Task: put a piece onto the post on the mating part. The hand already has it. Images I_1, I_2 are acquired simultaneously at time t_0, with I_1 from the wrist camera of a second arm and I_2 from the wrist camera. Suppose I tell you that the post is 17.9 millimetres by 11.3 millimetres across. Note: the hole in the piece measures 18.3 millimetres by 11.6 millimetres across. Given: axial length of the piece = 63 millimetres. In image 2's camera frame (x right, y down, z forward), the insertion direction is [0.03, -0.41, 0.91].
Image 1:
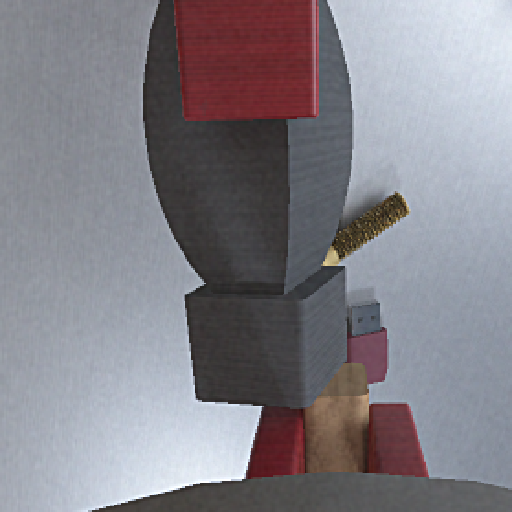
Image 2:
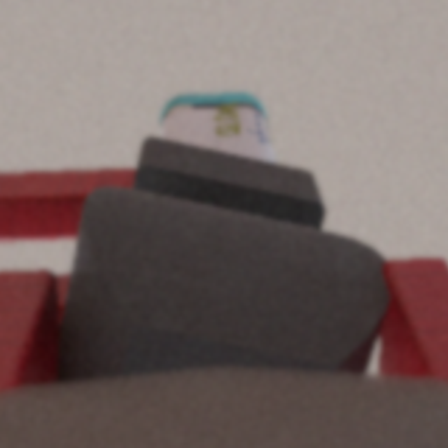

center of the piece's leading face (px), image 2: (215, 215)
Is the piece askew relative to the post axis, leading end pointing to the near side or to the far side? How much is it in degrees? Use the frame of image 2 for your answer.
far side, 1°
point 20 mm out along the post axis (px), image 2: (220, 328)
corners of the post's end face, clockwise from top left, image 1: (305, 363), (364, 362), (369, 396), (301, 397)
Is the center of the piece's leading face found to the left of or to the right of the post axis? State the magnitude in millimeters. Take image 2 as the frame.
left, 0.1 mm
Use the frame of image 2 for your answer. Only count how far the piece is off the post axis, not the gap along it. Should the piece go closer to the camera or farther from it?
Farther
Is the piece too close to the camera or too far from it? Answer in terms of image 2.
Too close
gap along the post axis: 0.3 mm
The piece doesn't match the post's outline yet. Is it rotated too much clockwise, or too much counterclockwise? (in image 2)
It's rotated too much clockwise.
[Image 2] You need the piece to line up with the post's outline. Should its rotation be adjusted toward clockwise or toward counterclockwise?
It should be adjusted toward counterclockwise.
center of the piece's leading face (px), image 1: (275, 378)
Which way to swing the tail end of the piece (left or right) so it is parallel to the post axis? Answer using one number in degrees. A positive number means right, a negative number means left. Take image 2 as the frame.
0
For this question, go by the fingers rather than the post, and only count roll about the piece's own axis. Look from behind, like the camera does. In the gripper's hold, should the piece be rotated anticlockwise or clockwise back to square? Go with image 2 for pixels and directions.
It should be rotated anticlockwise by 15 degrees.
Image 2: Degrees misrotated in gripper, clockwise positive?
+15°
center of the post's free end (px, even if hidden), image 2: (218, 278)
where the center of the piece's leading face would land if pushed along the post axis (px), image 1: (276, 380)
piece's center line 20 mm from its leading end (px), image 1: (269, 264)
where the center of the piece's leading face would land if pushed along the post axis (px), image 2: (215, 214)
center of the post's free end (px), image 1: (335, 378)
